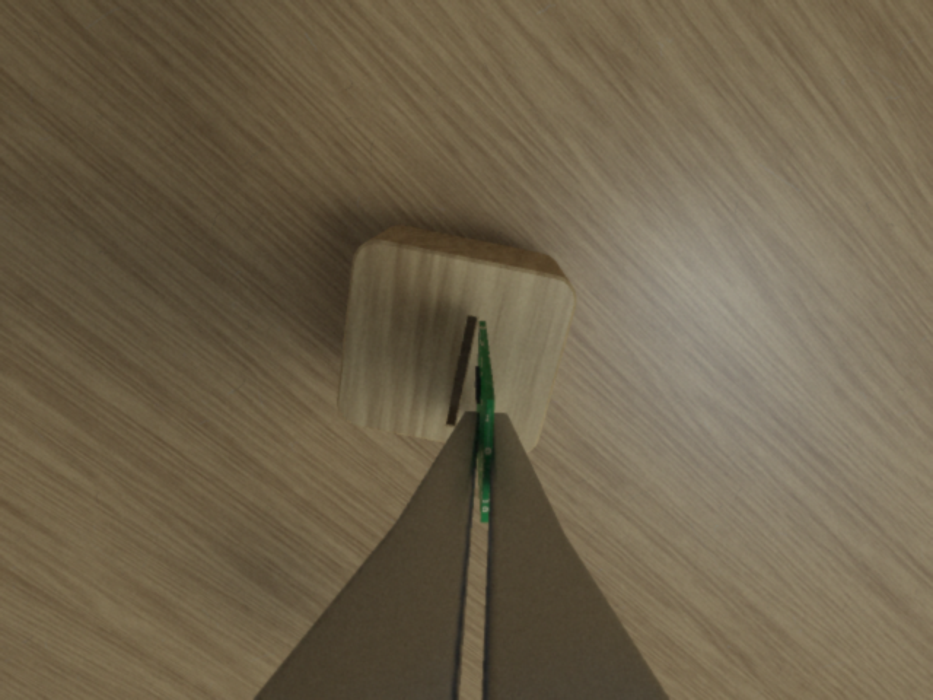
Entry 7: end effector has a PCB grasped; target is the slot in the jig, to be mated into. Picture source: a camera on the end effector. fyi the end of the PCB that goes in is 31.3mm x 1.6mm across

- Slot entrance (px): (460, 373)
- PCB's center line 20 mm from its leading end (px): (484, 425)
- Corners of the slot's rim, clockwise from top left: (467, 315), (477, 317), (454, 426), (445, 424)
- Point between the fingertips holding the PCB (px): (485, 421)
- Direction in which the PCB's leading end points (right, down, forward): [-0.02, -0.49, 0.87]
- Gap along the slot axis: 0.69 cm

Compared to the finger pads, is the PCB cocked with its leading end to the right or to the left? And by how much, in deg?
5° left

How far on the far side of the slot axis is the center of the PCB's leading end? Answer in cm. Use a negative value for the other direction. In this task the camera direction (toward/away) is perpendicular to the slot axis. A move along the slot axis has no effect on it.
-0.27

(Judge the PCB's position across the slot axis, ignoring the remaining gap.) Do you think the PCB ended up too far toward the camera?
Yes

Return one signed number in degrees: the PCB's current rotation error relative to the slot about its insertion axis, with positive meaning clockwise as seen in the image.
-10

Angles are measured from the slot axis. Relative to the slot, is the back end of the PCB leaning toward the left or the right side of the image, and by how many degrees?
Toward the right side, 4 degrees

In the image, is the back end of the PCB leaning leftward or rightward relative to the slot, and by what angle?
Rightward, 4°

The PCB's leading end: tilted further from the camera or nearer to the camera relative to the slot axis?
Nearer

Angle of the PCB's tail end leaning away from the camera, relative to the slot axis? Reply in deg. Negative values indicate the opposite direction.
9
